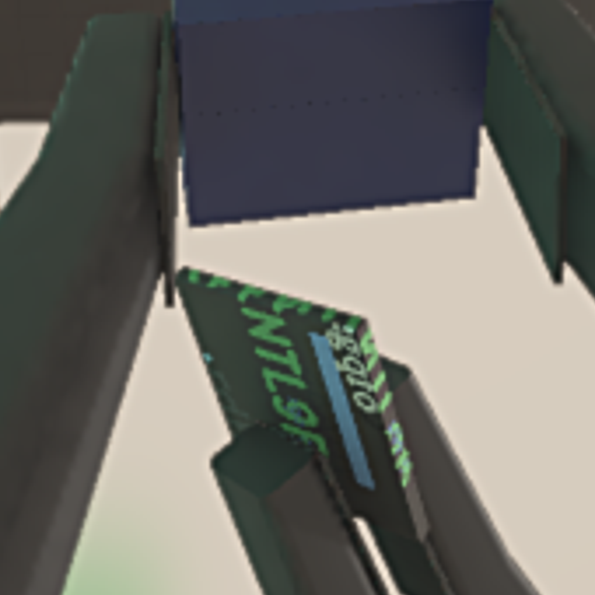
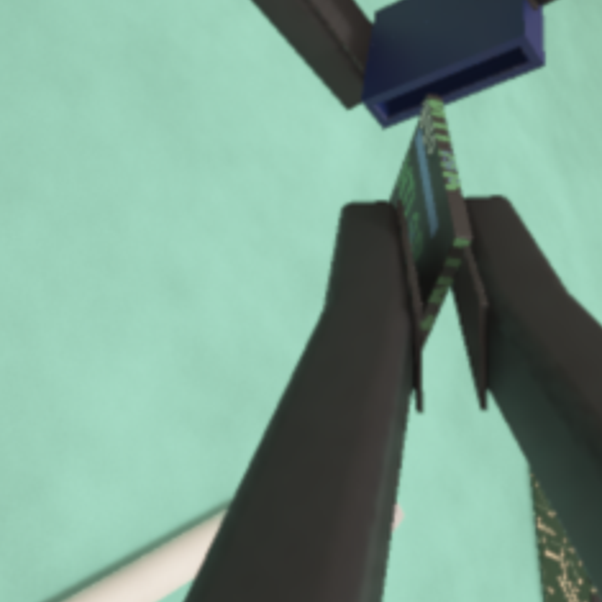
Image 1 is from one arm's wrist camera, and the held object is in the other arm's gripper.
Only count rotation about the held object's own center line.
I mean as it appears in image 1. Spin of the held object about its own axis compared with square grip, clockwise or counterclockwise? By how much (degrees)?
counterclockwise, 18°

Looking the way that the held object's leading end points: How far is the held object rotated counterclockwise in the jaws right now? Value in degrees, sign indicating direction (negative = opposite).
-18

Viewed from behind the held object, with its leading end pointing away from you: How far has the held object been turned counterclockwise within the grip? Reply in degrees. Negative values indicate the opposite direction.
-18

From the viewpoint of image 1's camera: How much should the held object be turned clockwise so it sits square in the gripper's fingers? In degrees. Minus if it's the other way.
+18
